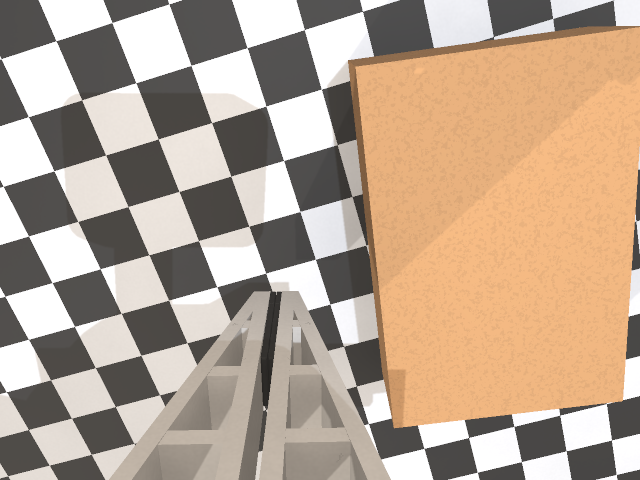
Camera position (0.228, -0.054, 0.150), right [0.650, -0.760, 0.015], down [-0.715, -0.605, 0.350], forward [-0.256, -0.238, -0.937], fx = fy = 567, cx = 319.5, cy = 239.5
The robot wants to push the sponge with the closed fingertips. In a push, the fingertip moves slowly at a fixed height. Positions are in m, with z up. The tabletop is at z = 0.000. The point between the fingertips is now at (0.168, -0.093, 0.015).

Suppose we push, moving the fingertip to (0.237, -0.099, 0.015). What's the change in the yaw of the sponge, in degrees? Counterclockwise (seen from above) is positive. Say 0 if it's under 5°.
-32

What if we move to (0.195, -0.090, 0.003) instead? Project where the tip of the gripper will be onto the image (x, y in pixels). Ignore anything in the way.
(334, 216)

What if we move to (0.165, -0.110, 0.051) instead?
(317, 445)

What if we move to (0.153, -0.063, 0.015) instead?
(149, 284)

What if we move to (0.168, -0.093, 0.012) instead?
(277, 308)
